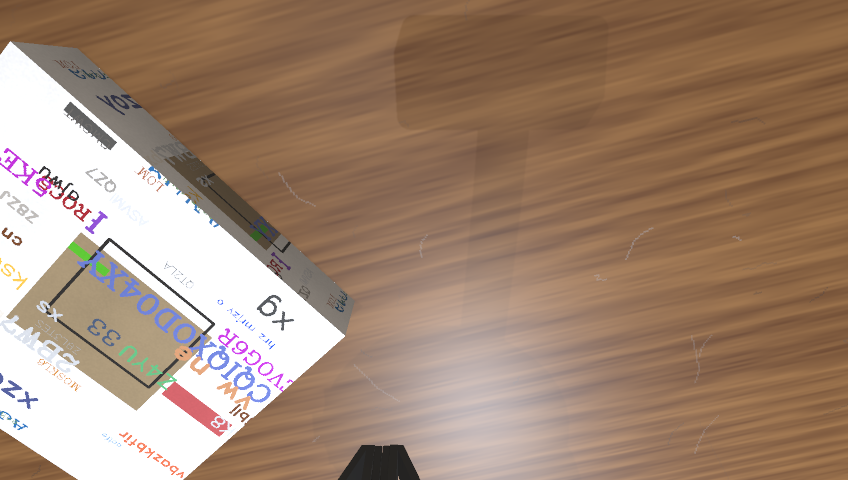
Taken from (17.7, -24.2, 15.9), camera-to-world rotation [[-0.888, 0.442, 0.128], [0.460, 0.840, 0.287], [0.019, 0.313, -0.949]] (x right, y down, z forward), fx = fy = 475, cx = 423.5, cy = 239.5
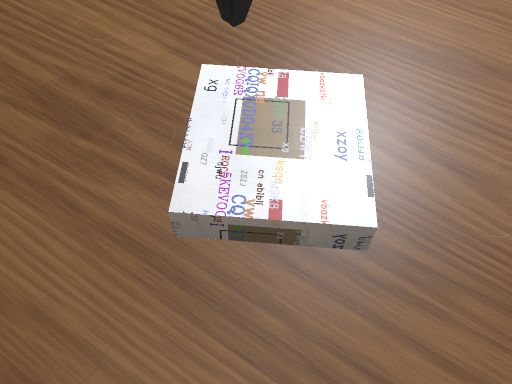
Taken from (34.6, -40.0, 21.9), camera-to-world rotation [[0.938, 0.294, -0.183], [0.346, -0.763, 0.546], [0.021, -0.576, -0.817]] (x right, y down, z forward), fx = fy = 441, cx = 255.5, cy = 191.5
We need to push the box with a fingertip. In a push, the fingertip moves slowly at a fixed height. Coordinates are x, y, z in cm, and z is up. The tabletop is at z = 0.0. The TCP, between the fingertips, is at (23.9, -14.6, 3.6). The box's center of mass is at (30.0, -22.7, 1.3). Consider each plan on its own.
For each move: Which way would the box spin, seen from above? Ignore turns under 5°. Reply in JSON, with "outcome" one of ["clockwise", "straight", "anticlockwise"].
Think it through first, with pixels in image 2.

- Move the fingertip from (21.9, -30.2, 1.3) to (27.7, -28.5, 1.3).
Center of mass: (276, 148)
Path: (94, 203) to (202, 211)
Looking along the push, its line passes 5.0 cm right of the center of mass.
Pushing on the right turns it counterclockwise.
Answer: {"outcome": "anticlockwise"}

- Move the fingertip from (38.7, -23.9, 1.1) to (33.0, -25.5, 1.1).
Center of mass: (276, 148)
Path: (414, 208) to (309, 200)
Looking along the push, its line passes 3.6 cm left of the center of mass.
Pushing on the left turns it clockwise.
Answer: {"outcome": "clockwise"}

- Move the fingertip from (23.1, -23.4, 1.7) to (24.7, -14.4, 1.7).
Center of mass: (276, 148)
Path: (169, 121) to (244, 44)
Looking along the push, its line passes 6.6 cm left of the center of mass.
Pushing on the left turns it clockwise.
Answer: {"outcome": "clockwise"}

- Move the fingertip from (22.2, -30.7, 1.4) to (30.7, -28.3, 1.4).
Center of mass: (276, 148)
Path: (94, 212) to (255, 225)
Looking along the push, its line passes 5.6 cm right of the center of mass.
Pushing on the right turns it counterclockwise.
Answer: {"outcome": "anticlockwise"}

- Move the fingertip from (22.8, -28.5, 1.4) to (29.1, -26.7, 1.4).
Center of mass: (276, 148)
Path: (124, 185) to (238, 193)
Looking along the push, its line passes 3.6 cm right of the center of mass.
Pushing on the right turns it counterclockwise.
Answer: {"outcome": "anticlockwise"}

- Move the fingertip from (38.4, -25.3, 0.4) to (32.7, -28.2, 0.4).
Center of mass: (276, 148)
Path: (401, 233) to (289, 243)
Looking along the push, its line passes 6.2 cm left of the center of mass.
Pushing on the left turns it clockwise.
Answer: {"outcome": "clockwise"}
